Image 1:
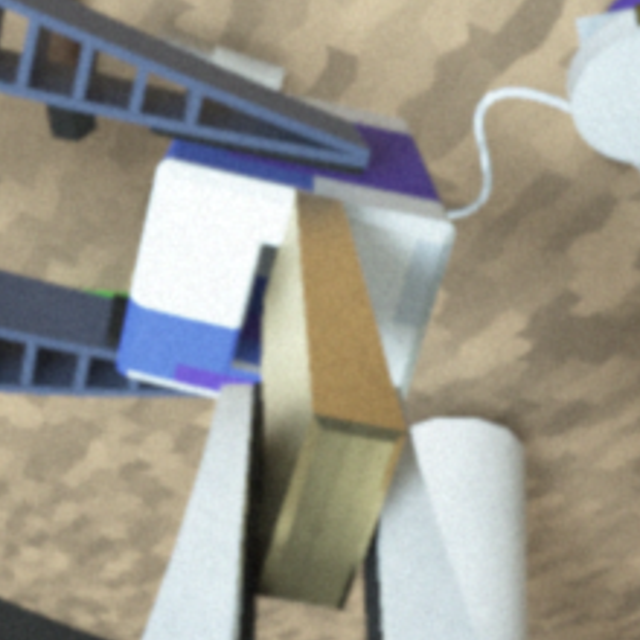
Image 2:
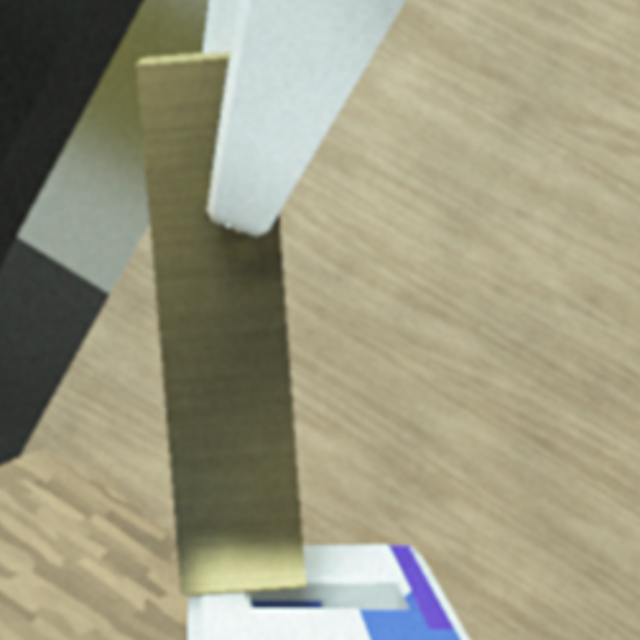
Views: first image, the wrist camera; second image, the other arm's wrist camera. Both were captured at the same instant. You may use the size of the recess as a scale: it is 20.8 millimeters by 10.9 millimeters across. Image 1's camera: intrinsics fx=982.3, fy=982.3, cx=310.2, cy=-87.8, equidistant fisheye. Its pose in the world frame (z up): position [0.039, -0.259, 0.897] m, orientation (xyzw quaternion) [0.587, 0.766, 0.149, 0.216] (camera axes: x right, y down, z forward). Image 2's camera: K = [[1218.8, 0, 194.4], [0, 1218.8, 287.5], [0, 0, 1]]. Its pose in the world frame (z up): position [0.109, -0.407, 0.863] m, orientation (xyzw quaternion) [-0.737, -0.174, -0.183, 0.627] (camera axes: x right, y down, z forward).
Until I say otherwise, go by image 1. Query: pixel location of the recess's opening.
(283, 317)

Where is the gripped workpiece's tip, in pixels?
(302, 249)

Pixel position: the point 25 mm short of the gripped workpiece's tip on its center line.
(308, 310)

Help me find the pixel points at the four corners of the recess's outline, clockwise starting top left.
(261, 243), (338, 260), (303, 385), (230, 370)

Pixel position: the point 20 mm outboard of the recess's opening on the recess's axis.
(279, 383)

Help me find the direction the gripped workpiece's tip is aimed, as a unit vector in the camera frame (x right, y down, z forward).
[-0.03, 0.05, 1.00]

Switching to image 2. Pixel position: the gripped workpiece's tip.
(243, 586)

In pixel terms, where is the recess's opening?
(326, 591)

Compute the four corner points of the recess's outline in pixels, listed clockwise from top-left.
(247, 577), (396, 577), (411, 606), (251, 607)

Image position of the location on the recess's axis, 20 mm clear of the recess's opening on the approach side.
(328, 446)

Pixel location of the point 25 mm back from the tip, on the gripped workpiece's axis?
(229, 404)

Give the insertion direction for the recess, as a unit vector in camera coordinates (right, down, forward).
[0.00, 0.99, 0.12]

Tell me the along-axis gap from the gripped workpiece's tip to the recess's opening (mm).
1

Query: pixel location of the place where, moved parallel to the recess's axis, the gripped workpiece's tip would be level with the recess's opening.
(243, 591)

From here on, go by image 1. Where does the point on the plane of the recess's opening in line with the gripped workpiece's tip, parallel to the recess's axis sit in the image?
(302, 247)

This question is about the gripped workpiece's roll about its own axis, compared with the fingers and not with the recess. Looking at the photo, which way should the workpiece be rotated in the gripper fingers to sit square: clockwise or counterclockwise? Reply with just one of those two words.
counterclockwise

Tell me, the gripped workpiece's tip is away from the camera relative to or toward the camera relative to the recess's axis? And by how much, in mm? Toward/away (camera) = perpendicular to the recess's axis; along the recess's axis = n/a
11 mm toward

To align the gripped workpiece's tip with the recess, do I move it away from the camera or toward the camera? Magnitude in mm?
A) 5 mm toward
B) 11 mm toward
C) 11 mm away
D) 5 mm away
C

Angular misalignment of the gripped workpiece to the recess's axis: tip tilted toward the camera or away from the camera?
away

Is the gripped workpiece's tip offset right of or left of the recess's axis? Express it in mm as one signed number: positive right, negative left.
2

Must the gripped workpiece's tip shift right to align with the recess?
no

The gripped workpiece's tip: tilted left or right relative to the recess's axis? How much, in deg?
1.4° left

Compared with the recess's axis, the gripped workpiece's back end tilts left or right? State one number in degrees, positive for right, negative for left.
1.4
